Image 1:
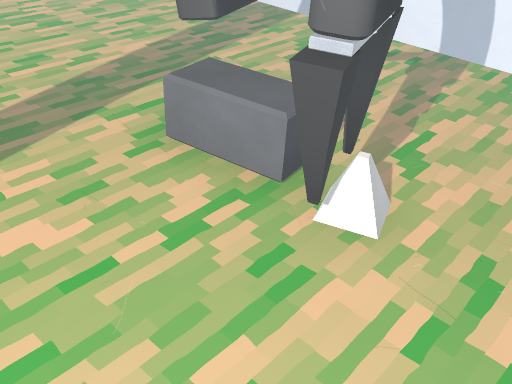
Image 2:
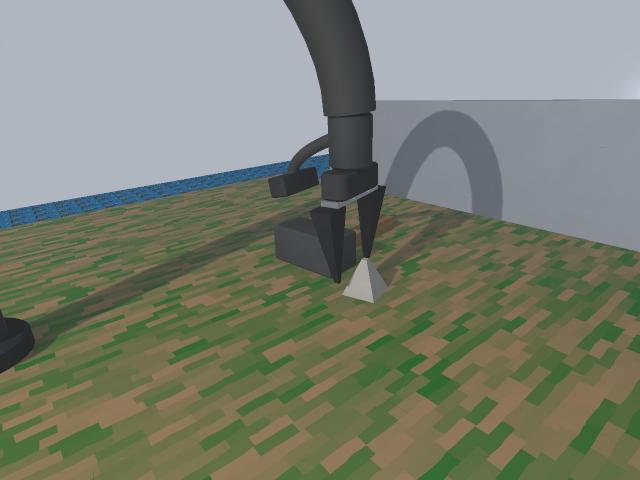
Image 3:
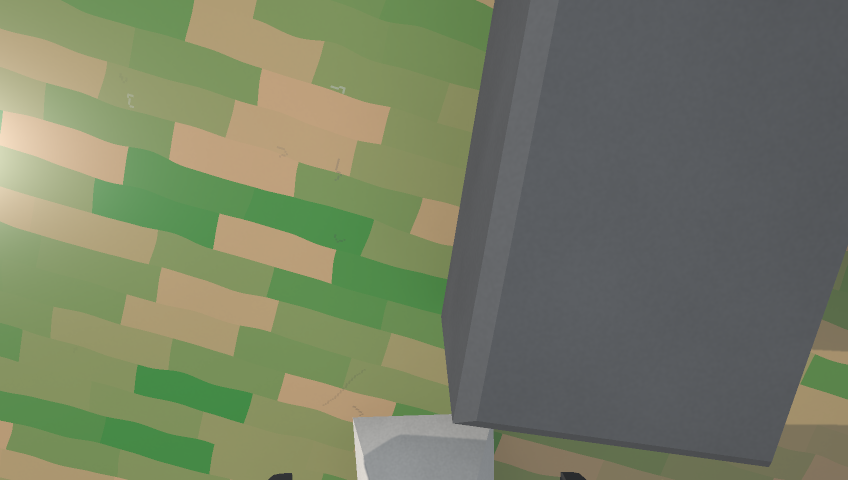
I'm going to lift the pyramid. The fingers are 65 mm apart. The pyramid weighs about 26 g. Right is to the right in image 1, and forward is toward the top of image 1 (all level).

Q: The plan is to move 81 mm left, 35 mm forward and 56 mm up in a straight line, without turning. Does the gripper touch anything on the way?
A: Yes.
